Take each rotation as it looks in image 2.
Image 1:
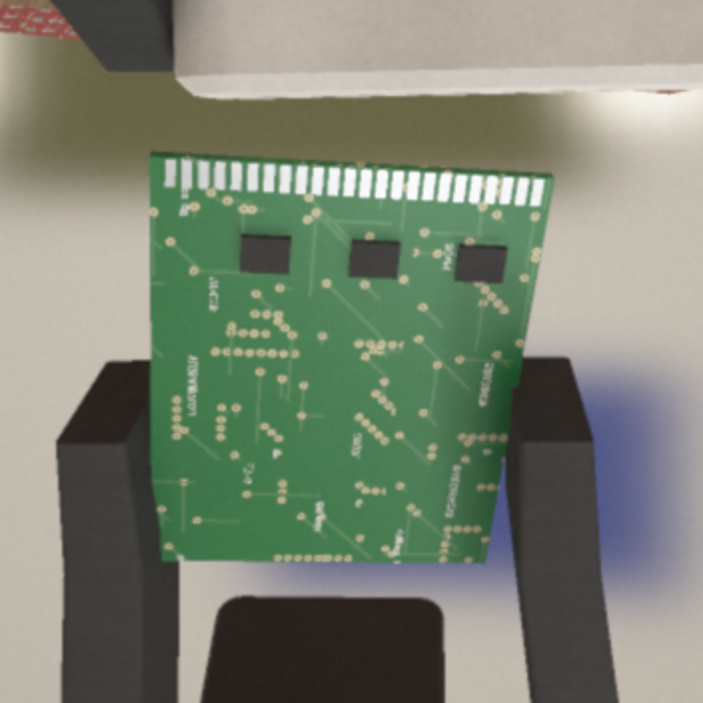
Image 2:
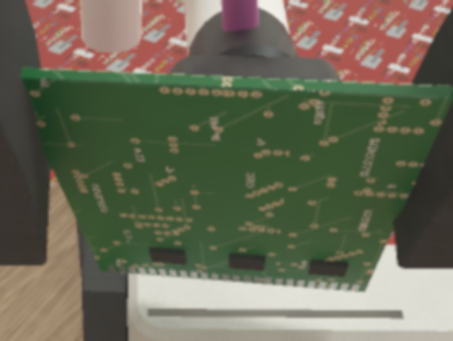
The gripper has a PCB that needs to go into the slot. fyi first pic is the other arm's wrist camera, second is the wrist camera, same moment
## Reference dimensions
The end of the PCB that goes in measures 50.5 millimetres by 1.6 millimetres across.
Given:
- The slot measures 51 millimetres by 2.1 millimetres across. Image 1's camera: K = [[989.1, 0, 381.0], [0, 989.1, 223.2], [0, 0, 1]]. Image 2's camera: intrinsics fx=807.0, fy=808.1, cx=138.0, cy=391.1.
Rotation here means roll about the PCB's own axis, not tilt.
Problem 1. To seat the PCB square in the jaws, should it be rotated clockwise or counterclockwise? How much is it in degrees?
counterclockwise, 7 degrees
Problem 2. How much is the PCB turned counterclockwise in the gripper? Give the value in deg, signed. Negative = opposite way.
-7
